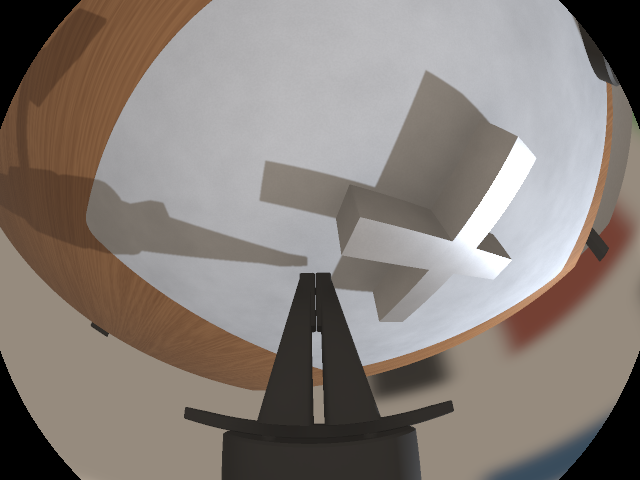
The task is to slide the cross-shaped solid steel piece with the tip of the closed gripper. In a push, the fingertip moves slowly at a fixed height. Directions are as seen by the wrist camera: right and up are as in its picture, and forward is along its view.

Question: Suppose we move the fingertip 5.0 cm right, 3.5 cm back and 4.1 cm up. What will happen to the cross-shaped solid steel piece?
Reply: It slides, and turns clockwise by about 30° (seen from above).
